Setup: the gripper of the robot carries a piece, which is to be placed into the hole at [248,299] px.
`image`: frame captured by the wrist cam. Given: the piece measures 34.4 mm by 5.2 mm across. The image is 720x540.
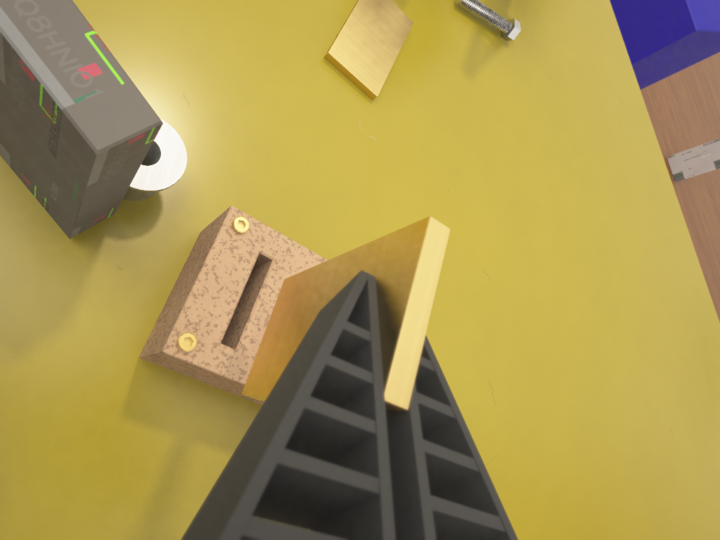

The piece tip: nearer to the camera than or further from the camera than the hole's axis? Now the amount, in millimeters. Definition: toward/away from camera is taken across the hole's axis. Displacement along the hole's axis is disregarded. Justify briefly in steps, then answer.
Tip at (271, 337), hole at (248, 299)
Gap along the axis ≈ 31.0 mm
Pushed straight in, it lands at (233, 344)
Its miss has a component of 26.6 px nearer to the camera
Scale that way ≈ 2.84 px/mm
Offset = 26.6 / 2.84 = 9.4 mm
Final answer: 9.4 mm nearer
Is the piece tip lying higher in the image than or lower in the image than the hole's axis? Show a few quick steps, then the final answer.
Tip at (271, 337), hole at (248, 299)
Gap along the axis ≈ 31.0 mm
Pushed straight in, it lands at (233, 344)
Its miss has a component of 39.2 px toward the bottom of the picture
Scale that way ≈ 2.95 px/mm
Offset = 39.2 / 2.95 = 13.3 mm
Final answer: lower
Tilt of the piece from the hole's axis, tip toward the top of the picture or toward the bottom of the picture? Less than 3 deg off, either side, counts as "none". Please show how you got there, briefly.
Tip at (271, 337)
50 mm back along its center line: (369, 317)
If it were straight, that would be at (374, 318)
The difference has a component of 2.3 px toward the top of the picture
At about 5.05 px/mm, that's 2.3 / 5.05 = 0.5 mm
Its tail end leans asin(0.5 / 50) = 1° that way, so its tip points toward the bottom of the picture
Final answer: none
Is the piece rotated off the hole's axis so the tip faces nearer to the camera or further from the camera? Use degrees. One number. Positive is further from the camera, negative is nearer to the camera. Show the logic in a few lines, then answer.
If it were straight, the piece would be seen about 24° from end-on
It's seen about 23° from end-on
Its tail end leans 24 - 23 = 1° nearer to the camera, so its tip points further from the camera
Final answer: +1
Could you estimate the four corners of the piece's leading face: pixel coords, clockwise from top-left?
(284, 279), (299, 286), (258, 400), (241, 394)
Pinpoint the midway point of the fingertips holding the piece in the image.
(363, 302)
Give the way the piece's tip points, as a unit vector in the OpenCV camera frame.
[-0.54, 0.19, 0.82]
